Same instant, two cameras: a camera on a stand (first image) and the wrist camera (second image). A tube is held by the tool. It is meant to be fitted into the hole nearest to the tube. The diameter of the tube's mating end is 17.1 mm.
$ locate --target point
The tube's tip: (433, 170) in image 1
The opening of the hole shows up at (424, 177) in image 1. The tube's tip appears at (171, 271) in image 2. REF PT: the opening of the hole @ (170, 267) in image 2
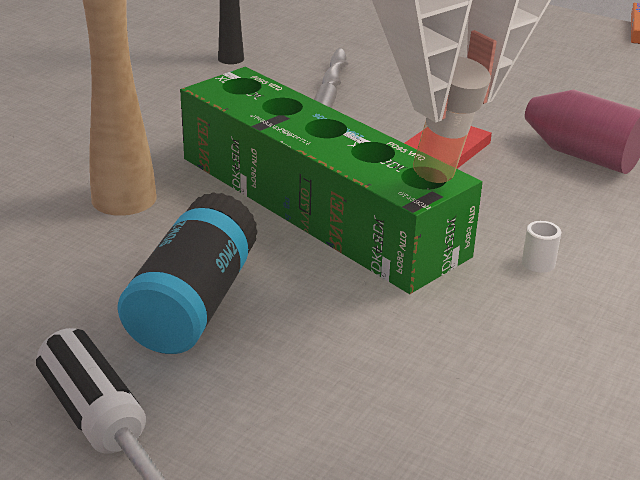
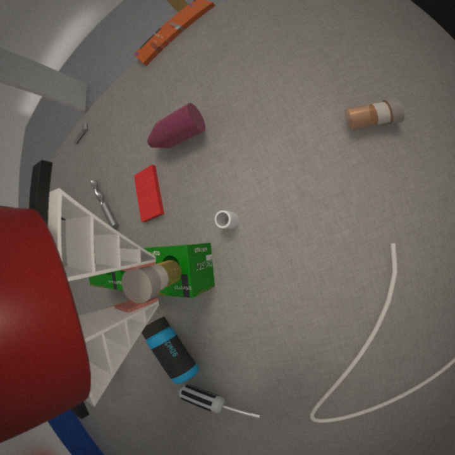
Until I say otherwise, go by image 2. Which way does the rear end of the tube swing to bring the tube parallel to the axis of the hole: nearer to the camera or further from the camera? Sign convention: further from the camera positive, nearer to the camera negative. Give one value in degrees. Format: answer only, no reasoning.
13
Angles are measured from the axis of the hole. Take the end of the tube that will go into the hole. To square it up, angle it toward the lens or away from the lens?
Toward the lens
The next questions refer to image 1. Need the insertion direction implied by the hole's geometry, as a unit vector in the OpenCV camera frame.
[-0.02, 0.83, 0.55]
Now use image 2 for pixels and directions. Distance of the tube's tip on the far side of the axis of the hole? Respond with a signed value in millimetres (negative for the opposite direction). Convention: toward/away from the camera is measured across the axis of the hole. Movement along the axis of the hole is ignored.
-5.6
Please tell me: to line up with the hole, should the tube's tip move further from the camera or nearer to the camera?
Further
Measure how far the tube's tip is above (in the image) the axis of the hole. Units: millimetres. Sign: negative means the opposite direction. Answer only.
-3.2
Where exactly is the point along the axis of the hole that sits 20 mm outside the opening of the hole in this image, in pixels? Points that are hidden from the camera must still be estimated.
(153, 271)
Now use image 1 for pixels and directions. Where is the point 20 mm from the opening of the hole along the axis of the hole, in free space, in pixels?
(427, 134)
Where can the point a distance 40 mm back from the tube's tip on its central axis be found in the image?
(458, 89)
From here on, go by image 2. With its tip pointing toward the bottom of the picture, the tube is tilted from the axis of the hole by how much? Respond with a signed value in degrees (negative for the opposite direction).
-4
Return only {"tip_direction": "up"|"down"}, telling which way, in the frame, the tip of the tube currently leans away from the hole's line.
{"tip_direction": "up"}
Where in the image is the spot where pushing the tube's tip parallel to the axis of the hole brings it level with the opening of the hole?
(177, 269)
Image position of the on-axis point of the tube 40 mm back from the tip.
(143, 283)
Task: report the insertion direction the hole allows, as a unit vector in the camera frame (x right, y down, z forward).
[0.40, 0.01, 0.92]
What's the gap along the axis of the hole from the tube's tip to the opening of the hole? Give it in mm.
6.9 mm
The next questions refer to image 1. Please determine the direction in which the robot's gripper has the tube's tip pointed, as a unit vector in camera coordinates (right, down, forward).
[-0.16, 0.71, 0.68]
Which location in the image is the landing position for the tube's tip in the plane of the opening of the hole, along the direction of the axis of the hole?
(431, 185)
